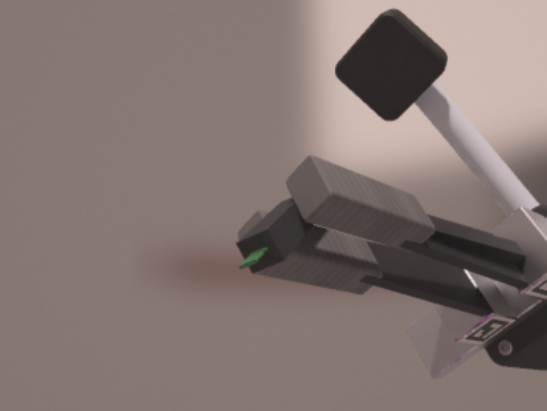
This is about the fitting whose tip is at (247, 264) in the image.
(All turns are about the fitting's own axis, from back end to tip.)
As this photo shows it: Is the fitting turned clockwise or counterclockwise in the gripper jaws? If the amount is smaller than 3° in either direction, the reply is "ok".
clockwise
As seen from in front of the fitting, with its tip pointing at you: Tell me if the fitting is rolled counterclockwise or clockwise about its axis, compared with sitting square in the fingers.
clockwise
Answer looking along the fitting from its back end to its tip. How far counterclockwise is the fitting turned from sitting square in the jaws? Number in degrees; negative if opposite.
19.7
